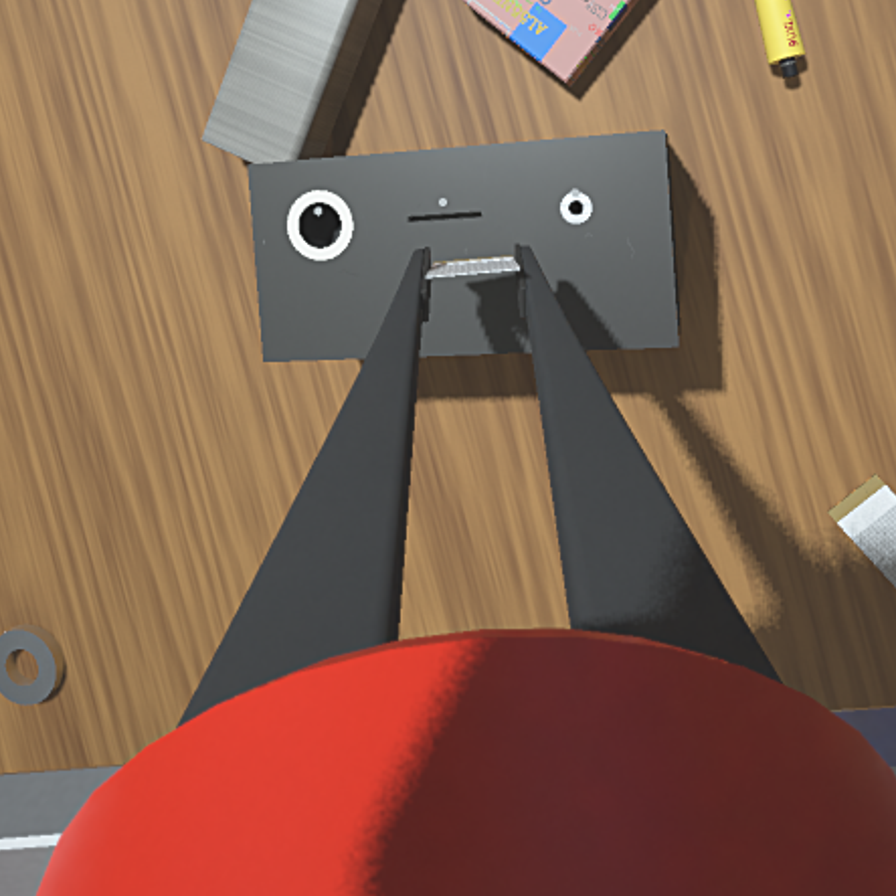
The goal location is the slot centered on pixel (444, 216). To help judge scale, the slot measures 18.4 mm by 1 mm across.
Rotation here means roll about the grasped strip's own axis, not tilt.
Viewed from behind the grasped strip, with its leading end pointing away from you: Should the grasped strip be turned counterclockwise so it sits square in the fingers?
no
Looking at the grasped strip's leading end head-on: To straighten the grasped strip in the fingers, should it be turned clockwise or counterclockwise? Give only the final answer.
counterclockwise
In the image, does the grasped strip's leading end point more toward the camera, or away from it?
away
